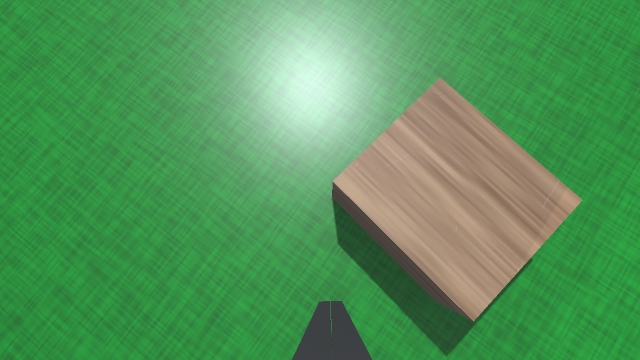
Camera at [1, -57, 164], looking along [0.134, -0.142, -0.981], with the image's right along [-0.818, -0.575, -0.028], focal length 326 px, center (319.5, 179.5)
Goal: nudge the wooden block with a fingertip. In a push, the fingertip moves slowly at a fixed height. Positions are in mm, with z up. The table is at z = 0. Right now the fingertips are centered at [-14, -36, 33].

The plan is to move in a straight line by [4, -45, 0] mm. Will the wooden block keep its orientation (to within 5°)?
No.

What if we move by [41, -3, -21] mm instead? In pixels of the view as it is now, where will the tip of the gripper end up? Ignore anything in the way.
[262, 241]

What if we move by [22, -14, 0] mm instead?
[303, 246]
